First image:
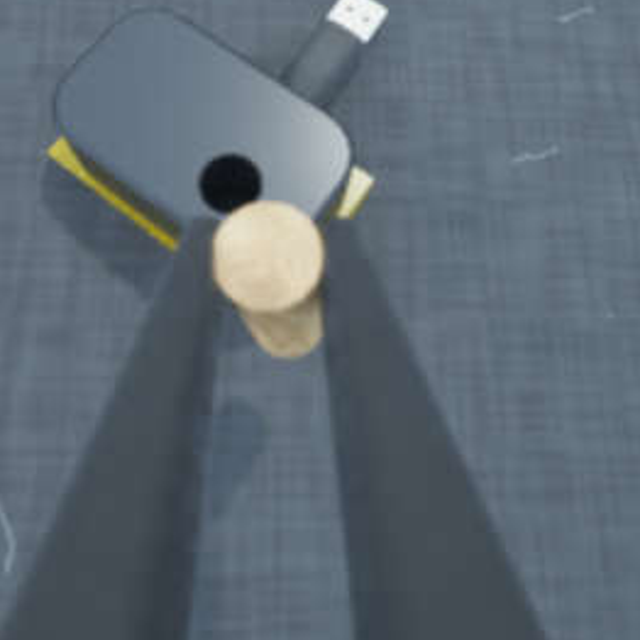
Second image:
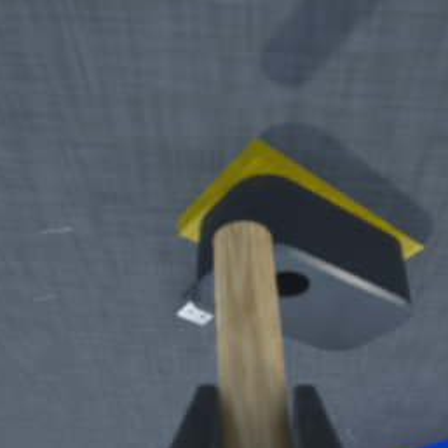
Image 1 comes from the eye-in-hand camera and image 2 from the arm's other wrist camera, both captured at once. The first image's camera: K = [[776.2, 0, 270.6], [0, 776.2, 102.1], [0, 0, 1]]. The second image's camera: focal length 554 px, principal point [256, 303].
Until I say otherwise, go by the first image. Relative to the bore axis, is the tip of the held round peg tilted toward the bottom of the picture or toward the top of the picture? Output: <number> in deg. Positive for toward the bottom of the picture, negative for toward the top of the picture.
-1

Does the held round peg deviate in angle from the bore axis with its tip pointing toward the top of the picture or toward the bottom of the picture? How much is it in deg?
up, 1°

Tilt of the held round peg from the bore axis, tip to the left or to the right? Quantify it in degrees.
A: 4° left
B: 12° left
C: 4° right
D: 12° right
C

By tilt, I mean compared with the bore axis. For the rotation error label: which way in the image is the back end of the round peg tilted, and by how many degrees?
Left, 4°

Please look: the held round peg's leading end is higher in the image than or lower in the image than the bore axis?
lower

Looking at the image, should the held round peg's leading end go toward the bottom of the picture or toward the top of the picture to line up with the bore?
up

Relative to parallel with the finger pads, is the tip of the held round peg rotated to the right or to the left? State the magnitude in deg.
right, 4°

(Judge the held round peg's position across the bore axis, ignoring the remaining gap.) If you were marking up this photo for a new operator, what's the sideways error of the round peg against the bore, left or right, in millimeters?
Right, 11.8 mm

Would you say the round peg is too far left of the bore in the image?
No
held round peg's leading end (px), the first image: [288, 321]
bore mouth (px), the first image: [230, 183]
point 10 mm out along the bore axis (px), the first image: [228, 167]
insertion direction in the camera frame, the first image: [0.00, 0.42, 0.91]
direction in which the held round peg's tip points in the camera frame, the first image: [0.07, 0.40, 0.91]
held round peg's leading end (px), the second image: [242, 240]
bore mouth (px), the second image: [286, 284]
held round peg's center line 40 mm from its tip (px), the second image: [253, 402]
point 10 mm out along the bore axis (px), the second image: [287, 315]
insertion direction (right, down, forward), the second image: [0.00, -0.86, 0.52]
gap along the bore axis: 6.8 mm
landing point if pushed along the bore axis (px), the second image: [242, 217]
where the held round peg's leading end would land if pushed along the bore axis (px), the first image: [287, 326]

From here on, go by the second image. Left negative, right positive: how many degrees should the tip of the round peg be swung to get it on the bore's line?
4°

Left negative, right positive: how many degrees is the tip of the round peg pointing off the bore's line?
-4°
